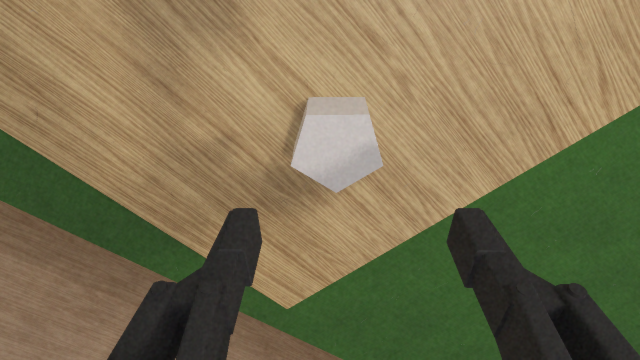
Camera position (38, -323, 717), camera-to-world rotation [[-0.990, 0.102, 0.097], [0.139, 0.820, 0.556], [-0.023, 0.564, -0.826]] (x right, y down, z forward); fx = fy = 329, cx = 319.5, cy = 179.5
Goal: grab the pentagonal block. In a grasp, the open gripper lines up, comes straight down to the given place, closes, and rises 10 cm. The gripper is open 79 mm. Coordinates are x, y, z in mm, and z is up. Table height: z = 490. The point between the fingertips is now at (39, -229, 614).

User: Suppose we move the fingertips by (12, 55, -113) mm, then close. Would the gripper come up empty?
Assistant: Yes

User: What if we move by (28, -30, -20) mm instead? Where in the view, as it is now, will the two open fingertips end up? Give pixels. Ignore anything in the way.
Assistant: (187, 147) and (372, 145)

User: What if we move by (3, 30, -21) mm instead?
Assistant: (274, 241) and (427, 242)
